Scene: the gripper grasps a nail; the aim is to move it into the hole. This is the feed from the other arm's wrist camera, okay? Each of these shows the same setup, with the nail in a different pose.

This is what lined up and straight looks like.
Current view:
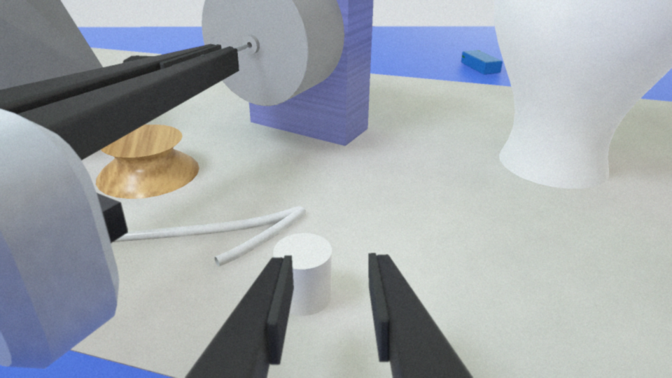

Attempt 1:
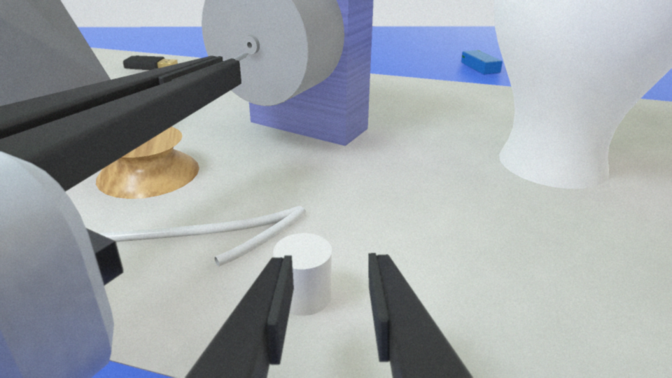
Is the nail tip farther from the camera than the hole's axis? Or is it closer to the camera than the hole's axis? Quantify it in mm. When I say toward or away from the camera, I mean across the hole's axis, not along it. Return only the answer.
5.2 mm closer
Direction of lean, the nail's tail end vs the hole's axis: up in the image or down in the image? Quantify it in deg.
4.7° down
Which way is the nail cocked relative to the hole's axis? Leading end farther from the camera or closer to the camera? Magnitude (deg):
1.7° farther
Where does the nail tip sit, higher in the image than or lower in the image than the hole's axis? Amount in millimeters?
3.3 mm lower

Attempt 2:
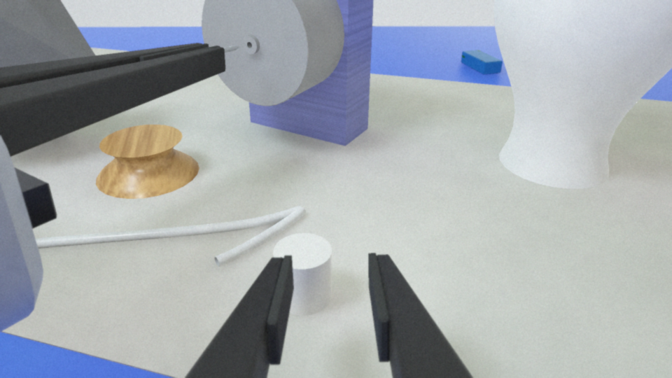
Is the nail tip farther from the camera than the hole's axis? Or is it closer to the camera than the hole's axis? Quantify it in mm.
1.0 mm closer
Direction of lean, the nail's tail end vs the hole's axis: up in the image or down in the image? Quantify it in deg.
4.0° up
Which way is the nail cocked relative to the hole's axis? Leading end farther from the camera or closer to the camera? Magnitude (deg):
1.4° closer
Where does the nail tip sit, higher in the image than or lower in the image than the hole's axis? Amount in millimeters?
0.7 mm higher

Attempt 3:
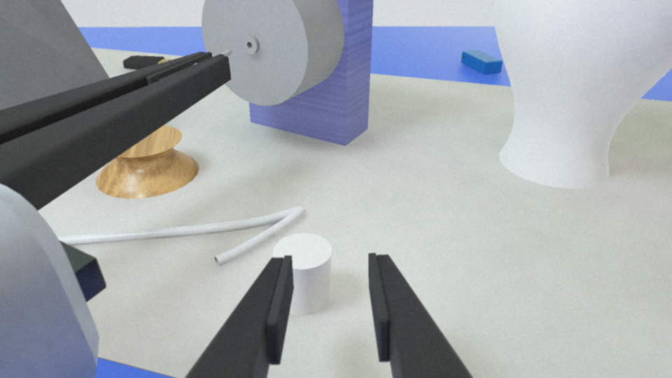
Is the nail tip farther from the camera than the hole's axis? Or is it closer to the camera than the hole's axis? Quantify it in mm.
0.3 mm farther
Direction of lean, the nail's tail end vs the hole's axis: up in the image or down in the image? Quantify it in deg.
4.6° down
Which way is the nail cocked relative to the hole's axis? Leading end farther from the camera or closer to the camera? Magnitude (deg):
11.9° farther

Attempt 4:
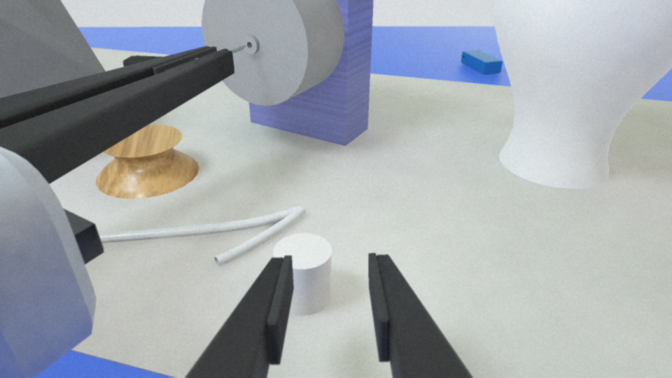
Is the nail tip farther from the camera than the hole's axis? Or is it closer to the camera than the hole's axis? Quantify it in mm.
0.2 mm farther
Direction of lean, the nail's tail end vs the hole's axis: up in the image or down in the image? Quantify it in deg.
1.3° down
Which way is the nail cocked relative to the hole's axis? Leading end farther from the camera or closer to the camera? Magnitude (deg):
2.6° closer
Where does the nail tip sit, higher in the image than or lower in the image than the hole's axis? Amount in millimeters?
0.2 mm higher

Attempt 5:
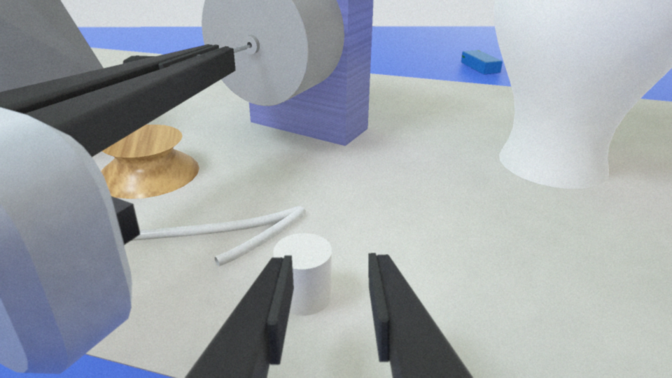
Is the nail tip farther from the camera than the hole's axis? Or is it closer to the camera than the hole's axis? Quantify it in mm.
1.8 mm closer
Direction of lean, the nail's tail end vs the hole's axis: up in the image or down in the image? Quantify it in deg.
1.6° up
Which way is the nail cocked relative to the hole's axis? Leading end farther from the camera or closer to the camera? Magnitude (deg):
4.1° closer

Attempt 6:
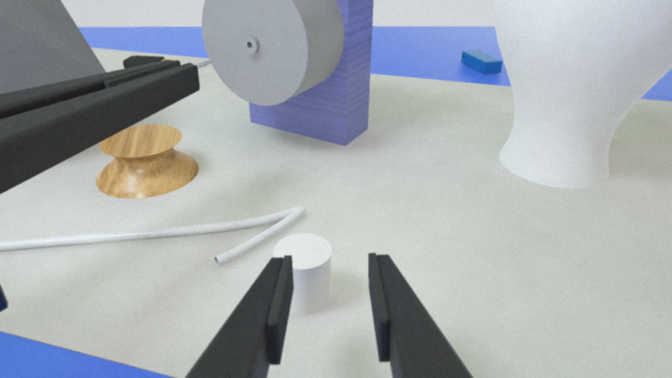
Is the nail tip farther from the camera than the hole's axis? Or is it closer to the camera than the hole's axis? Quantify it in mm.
3.0 mm closer
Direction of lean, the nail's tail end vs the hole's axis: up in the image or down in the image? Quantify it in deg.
0.3° down
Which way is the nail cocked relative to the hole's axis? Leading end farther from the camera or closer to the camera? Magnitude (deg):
0.1° closer
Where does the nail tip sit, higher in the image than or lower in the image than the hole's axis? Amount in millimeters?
1.0 mm lower

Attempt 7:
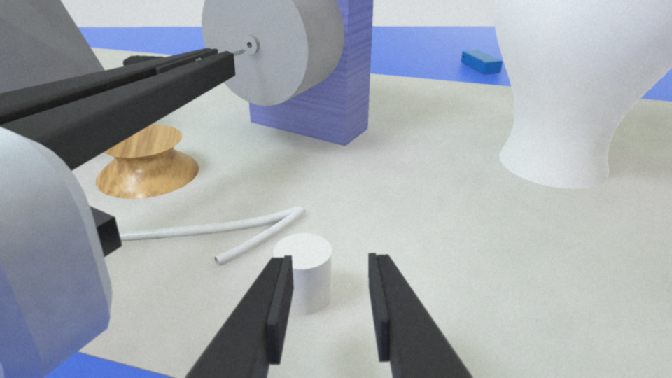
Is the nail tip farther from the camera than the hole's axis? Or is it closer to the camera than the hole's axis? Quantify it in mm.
1.5 mm farther
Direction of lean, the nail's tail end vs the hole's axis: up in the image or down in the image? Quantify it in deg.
1.3° up
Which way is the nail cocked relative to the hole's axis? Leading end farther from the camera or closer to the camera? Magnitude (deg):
0.5° farther
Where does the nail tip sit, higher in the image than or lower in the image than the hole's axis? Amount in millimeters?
1.6 mm lower
